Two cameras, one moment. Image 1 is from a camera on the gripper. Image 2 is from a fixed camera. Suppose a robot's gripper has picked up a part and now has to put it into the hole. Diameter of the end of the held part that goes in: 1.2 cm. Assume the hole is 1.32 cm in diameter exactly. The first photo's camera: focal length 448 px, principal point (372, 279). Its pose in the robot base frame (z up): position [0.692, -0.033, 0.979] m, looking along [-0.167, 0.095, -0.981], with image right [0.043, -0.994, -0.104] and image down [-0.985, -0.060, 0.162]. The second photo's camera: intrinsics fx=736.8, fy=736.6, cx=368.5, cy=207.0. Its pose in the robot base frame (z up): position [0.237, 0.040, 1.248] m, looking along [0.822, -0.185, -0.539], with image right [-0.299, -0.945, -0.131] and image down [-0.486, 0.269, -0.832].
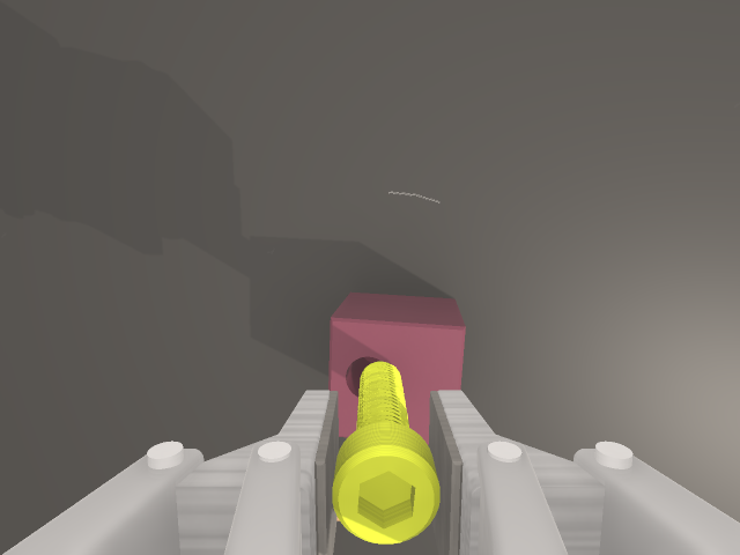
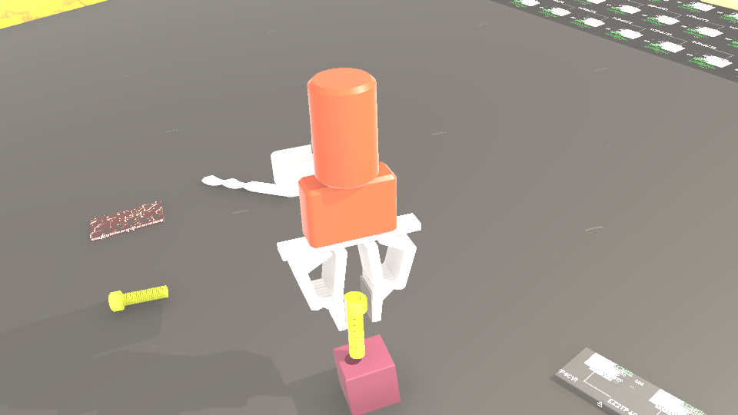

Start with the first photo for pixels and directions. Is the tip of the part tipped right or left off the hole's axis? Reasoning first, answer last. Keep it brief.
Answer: Tip at (380, 380)
50 mm back along its center line: (385, 489)
If it were straight, that would be at (356, 489)
The difference has a component of 28.7 px right
At about 5.74 px/mm, that's 28.7 / 5.74 = 5.0 mm
Its back end leans asin(5.0 / 50) = 6° that way, so its tip points left
So: Left

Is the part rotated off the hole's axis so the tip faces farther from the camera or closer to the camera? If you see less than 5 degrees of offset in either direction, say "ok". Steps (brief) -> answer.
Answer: Tip at (380, 380)
50 mm back along its center line: (385, 489)
If it were straight, that would be at (356, 489)
The difference has a component of 7.6 px closer to the camera
At about 5.14 px/mm, that's 7.6 / 5.14 = 1.5 mm
Its back end leans asin(1.5 / 50) = 2° that way, so its tip points farther from the camera
So: ok

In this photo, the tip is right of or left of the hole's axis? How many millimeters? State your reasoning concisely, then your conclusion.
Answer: Tip at (380, 380), hole at (368, 378)
Gap along the axis ≈ 2.3 mm
Pushed straight in, it lands at (381, 377)
Its miss has a component of 12.2 px right
Scale that way ≈ 3.45 px/mm
Offset = 12.2 / 3.45 = 3.5 mm
So: Right, 3.5 mm

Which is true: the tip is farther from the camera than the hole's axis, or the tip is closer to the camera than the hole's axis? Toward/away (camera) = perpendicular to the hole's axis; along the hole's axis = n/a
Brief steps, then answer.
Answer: The first photo: tip at (380, 380), hole at (368, 378)
The second photo: tip at (357, 354), hole at (353, 358)
Let g be the gap along the axis, d the offset away from the first photo's camera, and s the offset to the right in the first photo
s ≈ 3.5 mm
In the first photo it looks -0.5 mm out along the axis: 0.39 g + 0.92 d - 0.03 s = -0.5
In the second photo it looks 2.5 mm out along the axis: 0.72 g - 0.69 d - 0.03 s = 2.5
Solving: g = 2.3 mm, d = -1.4 mm
So: Closer

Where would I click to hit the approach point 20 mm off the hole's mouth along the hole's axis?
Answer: (359, 409)

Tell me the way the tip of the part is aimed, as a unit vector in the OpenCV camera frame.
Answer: [0.00, -0.16, 0.99]

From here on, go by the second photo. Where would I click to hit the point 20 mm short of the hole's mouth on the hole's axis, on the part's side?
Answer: (349, 338)

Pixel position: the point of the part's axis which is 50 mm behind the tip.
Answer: (354, 301)

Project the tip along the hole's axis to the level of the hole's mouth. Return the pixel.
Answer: (357, 356)

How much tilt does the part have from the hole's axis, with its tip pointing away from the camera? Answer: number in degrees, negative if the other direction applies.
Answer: -1

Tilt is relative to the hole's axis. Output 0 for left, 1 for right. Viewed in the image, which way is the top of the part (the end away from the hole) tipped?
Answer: 1

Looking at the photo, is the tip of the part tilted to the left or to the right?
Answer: To the left.
